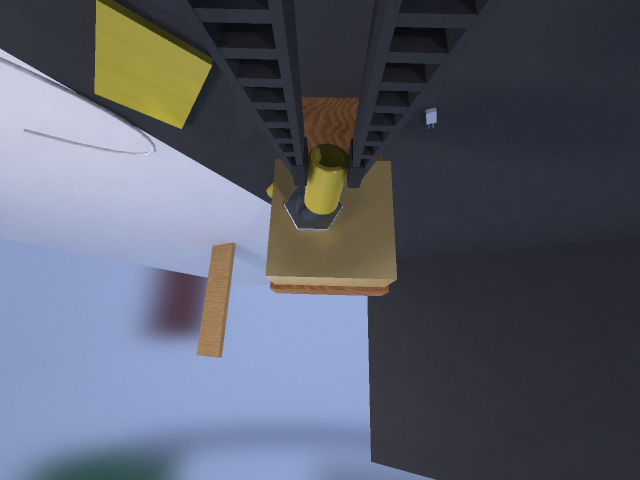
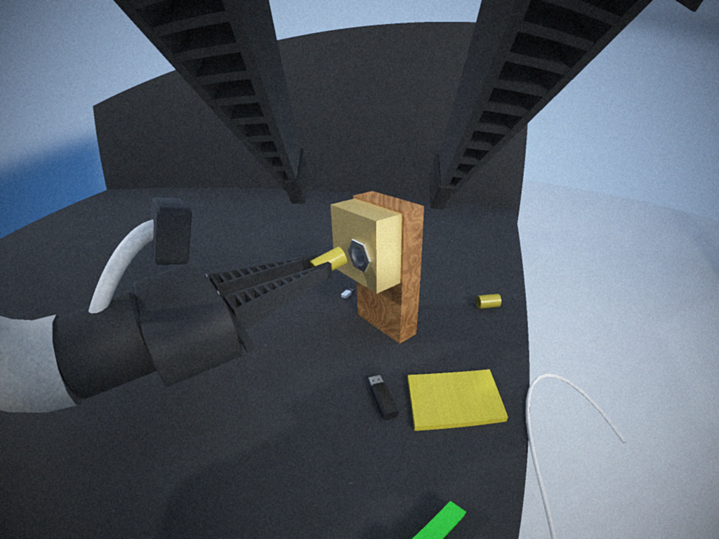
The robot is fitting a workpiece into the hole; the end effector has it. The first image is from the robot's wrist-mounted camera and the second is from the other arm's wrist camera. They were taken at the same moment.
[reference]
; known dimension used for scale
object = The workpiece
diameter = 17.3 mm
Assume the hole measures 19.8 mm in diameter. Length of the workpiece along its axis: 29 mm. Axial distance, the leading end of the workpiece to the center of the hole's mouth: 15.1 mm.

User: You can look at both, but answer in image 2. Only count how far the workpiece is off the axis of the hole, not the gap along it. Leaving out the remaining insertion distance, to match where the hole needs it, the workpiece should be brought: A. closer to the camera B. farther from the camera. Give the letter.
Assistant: A
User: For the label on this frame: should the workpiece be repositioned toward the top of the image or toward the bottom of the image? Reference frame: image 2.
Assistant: Bottom
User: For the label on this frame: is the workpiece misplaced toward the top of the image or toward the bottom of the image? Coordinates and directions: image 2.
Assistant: Top
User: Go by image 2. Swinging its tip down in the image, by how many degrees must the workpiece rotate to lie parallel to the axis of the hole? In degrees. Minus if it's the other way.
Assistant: 8
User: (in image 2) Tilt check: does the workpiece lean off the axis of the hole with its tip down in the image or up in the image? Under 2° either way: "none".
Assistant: Up
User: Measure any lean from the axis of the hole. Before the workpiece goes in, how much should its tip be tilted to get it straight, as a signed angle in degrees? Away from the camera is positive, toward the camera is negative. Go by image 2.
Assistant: +13°
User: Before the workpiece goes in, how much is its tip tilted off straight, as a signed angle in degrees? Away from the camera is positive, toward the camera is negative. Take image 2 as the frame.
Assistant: -13°
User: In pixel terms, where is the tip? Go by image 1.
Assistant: [321, 200]
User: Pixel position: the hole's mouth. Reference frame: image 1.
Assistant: [313, 205]
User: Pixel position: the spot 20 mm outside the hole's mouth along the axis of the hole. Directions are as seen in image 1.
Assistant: [312, 188]
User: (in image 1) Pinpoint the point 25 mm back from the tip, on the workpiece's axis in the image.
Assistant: [328, 164]
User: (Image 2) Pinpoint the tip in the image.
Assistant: [342, 255]
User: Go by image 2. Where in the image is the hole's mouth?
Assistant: [357, 256]
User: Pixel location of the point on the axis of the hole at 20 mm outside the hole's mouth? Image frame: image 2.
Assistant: [340, 262]
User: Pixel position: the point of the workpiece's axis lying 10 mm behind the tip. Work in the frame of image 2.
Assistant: [332, 259]
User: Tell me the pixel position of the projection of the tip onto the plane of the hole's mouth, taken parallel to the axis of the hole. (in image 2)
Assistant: [354, 250]
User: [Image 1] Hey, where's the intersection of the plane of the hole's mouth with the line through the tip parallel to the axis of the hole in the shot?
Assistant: [321, 212]
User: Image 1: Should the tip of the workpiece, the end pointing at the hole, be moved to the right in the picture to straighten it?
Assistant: Yes
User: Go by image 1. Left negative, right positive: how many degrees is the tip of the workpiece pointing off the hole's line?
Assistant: -7°
